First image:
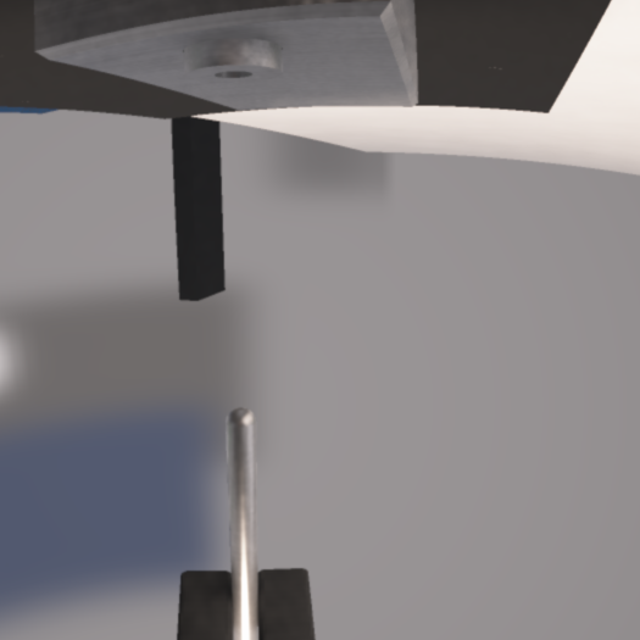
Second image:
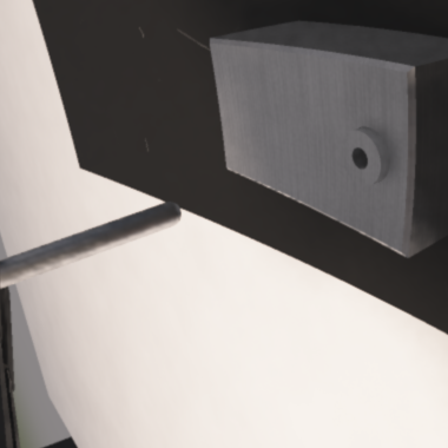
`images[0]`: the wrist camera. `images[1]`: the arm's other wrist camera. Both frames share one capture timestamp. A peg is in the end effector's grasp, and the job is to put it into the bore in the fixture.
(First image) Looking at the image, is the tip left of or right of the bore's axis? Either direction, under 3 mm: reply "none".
none
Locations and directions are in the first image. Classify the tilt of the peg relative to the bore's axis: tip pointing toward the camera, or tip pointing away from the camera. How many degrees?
0 degrees
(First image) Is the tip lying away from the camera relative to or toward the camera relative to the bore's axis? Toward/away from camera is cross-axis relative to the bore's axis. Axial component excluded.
away
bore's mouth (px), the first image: (233, 74)
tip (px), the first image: (240, 408)
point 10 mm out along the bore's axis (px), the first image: (236, 158)
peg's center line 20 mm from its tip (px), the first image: (243, 532)
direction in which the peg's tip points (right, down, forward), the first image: [-0.03, -0.93, -0.38]
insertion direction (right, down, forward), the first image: [-0.03, -0.93, -0.38]
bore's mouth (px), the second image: (359, 158)
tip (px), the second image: (179, 210)
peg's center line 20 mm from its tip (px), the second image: (70, 249)
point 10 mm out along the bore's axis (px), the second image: (326, 171)
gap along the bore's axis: 42 mm
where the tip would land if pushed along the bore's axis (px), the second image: (350, 148)
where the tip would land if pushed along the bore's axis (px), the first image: (231, 79)
